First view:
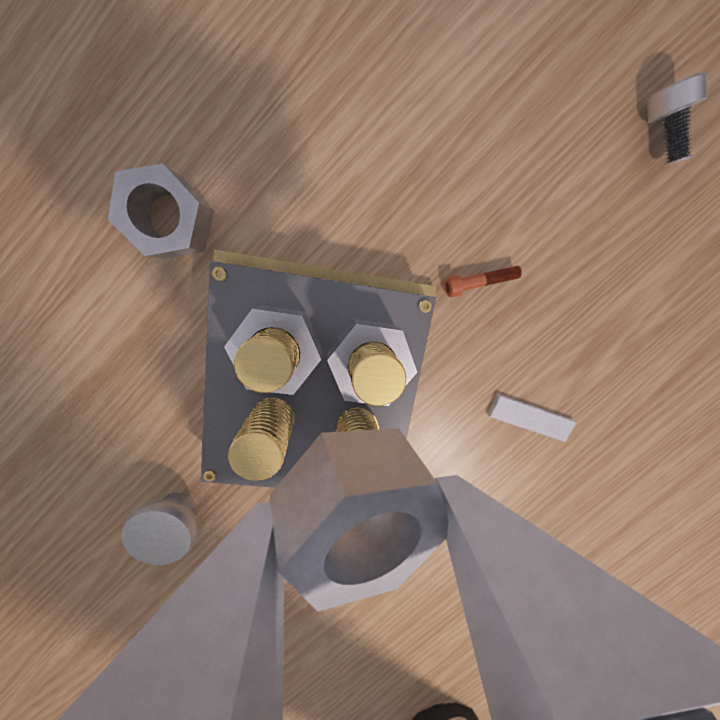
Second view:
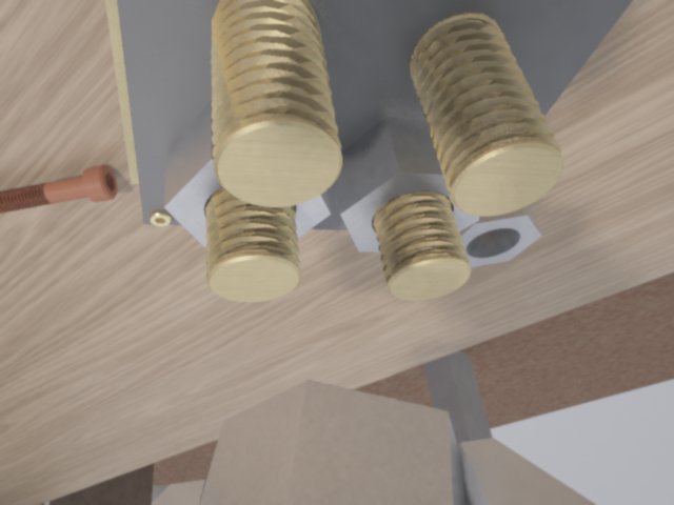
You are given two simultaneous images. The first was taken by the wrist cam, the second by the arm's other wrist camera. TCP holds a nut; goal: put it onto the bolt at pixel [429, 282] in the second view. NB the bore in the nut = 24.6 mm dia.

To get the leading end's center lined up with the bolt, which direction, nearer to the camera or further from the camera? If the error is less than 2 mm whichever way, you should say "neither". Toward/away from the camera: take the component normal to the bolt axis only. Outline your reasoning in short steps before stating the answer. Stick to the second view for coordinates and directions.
The second view: leading end at (347, 444), bolt at (429, 282)
The first view: leading end at (348, 483), bolt at (263, 366)
Let g be the gap along the axis, d the offset away from the second view's camera, and s the offset to the right in the second view
s ≈ -24.4 mm
In the second view it looks 24.6 mm out along the axis: 0.9 g + 0.44 d + 0.04 s = 24.6
In the first view it looks 39.7 mm across the axis (right is positive): -0.82 d - 0.57 s = 39.7
Solving: g = 43.8 mm, d = -31.5 mm
Answer: further
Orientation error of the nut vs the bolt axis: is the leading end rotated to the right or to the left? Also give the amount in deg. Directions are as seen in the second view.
right, 11 degrees
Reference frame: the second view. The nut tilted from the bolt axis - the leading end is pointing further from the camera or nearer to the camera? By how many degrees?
further, 16 degrees
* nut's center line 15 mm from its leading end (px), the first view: (367, 529)
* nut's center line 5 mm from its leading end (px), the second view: (344, 473)
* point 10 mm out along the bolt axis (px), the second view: (438, 315)
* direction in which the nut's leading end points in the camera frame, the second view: [0.11, -0.70, 0.70]
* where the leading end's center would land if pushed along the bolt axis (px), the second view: (319, 241)
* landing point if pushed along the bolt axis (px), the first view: (343, 418)
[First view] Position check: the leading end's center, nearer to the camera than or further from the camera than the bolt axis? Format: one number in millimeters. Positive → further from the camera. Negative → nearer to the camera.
14.8
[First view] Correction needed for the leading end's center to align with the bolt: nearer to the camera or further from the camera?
nearer
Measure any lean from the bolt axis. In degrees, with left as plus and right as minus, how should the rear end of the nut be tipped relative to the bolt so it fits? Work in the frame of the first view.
+17°
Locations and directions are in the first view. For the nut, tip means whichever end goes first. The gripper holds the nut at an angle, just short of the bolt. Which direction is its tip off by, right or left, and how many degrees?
Left, 17 degrees
